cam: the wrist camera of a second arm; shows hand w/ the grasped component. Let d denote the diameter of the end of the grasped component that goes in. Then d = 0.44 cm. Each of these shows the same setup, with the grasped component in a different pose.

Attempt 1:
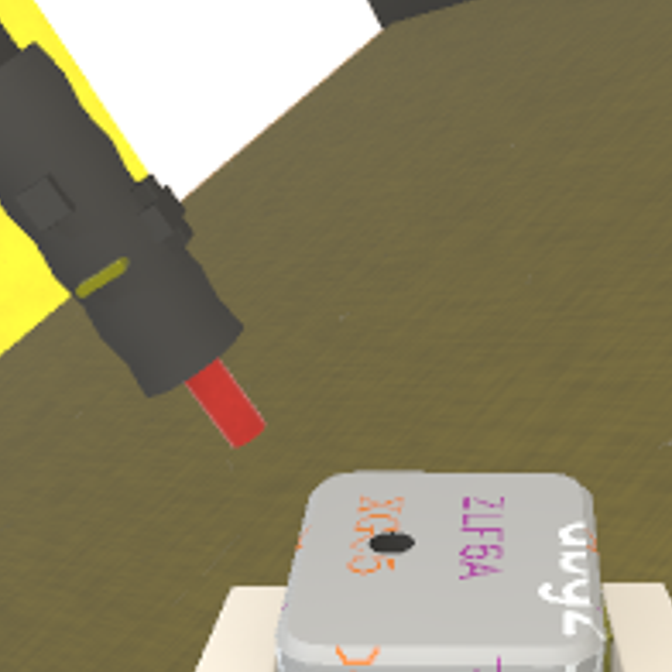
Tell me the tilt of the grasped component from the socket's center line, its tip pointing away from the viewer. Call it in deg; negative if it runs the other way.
-5
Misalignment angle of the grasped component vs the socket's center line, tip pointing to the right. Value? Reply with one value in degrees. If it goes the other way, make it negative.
+30
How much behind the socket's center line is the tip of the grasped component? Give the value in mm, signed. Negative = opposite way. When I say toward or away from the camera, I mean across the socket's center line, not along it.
+11
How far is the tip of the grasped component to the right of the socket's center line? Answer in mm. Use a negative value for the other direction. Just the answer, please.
-14

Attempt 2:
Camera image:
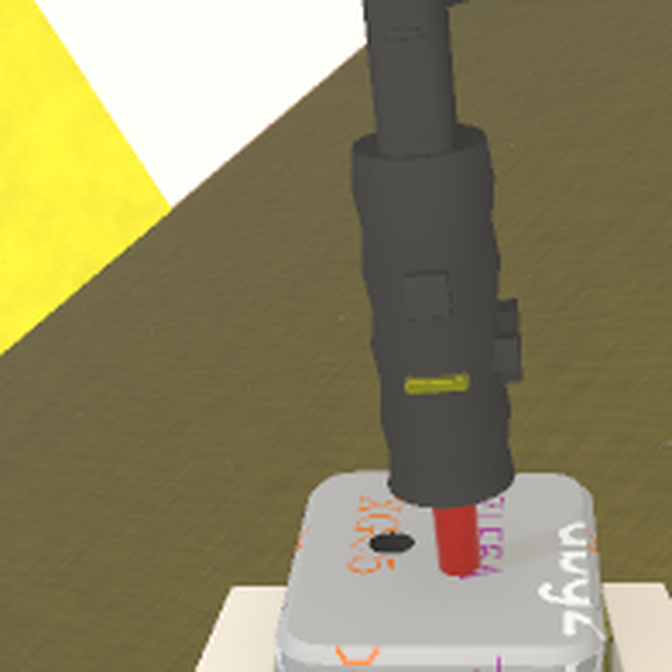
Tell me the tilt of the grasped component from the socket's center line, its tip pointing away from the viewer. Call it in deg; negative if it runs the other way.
0
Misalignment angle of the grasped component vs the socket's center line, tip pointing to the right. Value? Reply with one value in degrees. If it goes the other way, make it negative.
+4
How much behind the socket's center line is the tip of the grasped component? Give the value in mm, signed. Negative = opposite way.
-6
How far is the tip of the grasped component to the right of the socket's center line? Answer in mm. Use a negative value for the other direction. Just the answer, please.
+7

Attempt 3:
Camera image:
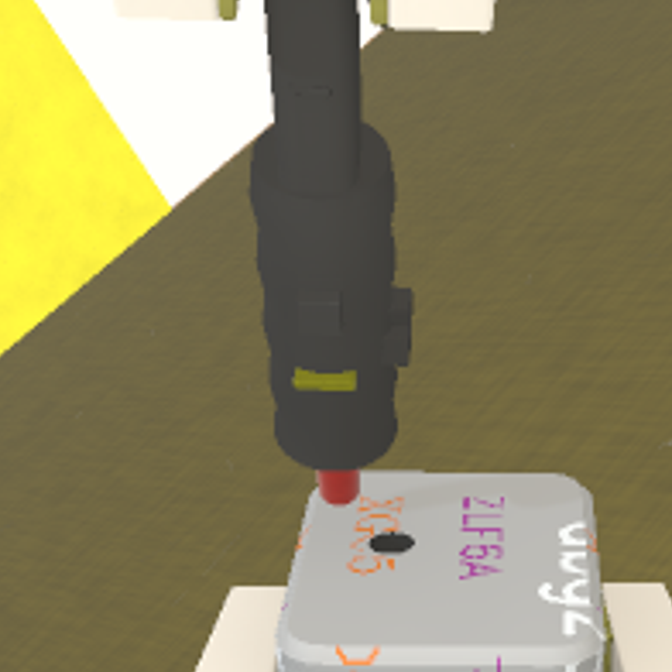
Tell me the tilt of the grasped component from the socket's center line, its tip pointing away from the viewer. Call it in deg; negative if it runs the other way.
+22
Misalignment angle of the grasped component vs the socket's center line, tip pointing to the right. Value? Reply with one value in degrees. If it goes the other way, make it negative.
-1
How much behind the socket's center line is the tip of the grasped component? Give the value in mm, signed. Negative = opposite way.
+6
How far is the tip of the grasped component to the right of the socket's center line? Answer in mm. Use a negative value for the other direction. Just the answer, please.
-5
